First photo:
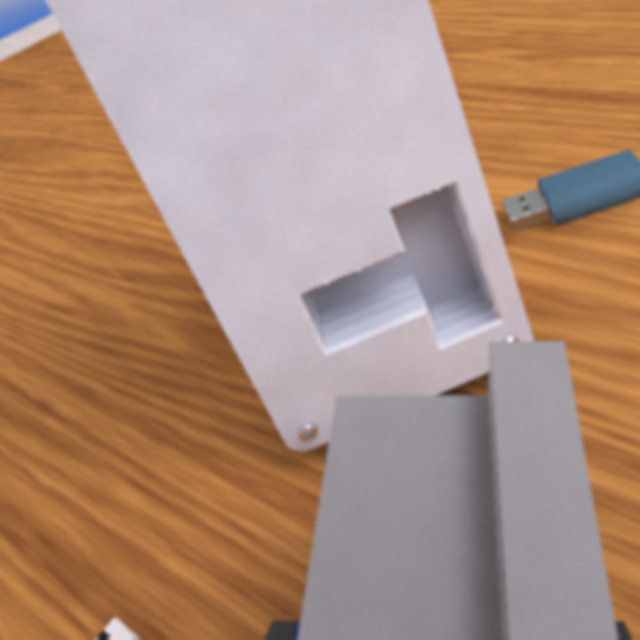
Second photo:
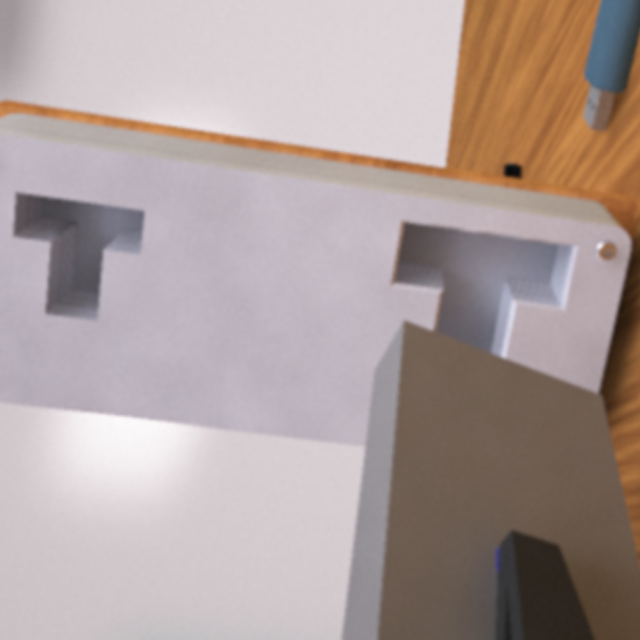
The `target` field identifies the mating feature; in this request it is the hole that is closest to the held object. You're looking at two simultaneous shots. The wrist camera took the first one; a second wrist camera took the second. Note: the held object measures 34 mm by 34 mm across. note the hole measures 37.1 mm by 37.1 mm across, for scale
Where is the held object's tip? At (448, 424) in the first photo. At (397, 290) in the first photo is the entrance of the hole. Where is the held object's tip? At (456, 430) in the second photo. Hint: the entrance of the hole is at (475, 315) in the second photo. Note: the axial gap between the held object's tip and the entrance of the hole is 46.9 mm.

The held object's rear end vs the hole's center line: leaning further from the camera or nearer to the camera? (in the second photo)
further

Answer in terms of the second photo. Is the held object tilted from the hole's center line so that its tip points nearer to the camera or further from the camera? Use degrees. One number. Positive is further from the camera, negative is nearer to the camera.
-15

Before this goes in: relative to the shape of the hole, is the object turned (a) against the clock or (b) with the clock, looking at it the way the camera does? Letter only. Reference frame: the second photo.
b

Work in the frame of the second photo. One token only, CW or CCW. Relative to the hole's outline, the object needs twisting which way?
CCW
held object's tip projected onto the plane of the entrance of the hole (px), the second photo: (443, 310)
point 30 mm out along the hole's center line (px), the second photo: (488, 384)
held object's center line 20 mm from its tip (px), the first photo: (448, 541)
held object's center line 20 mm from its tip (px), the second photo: (456, 543)

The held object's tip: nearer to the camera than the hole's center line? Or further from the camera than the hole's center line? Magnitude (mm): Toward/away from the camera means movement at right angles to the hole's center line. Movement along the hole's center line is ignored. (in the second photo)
2.2 mm nearer

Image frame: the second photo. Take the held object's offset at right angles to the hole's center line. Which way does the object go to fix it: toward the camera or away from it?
Away from the camera, 2.2 mm.
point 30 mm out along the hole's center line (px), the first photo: (432, 384)
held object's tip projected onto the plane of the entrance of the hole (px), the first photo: (387, 264)

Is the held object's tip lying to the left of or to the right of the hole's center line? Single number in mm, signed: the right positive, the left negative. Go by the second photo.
-6.6

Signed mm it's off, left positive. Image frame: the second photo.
6.6 mm

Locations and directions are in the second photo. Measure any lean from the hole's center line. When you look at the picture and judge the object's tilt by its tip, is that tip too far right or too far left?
The tip is too far right.

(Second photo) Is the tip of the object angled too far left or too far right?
Too far right
